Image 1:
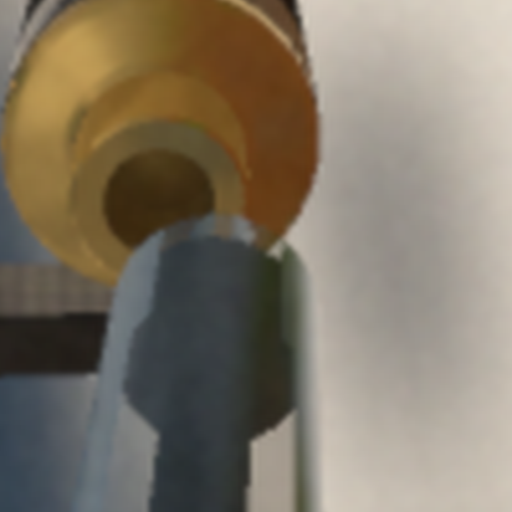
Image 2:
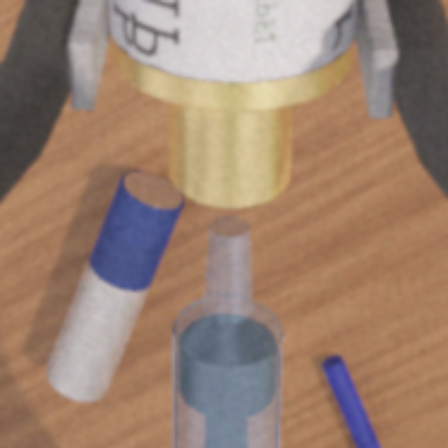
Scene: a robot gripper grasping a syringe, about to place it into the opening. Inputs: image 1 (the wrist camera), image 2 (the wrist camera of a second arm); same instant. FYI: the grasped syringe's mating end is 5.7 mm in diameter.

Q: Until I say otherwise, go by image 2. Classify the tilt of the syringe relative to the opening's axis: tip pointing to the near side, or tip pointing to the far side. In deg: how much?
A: far side, 2.6 degrees

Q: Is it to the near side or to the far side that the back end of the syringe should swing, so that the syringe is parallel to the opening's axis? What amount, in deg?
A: far side, 2.6 degrees

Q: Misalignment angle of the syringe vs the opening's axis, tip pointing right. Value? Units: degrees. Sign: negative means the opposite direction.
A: -0.1

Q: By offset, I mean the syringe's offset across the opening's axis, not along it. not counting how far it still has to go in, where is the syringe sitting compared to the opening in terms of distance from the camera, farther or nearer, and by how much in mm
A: farther, 4.4 mm

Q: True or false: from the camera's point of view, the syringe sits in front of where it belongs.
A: False
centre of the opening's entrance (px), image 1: [159, 203]
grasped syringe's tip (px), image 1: [221, 243]
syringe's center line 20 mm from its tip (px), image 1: [212, 344]
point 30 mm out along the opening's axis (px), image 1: [156, 347]
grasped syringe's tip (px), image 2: [229, 226]
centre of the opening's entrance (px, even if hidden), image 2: [229, 174]
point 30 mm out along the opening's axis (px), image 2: [225, 388]
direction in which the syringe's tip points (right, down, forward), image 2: [-0.01, -0.95, -0.33]
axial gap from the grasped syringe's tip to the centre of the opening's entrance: 10.0 mm
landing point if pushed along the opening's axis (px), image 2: [230, 152]
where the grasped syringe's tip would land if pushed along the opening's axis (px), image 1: [219, 200]
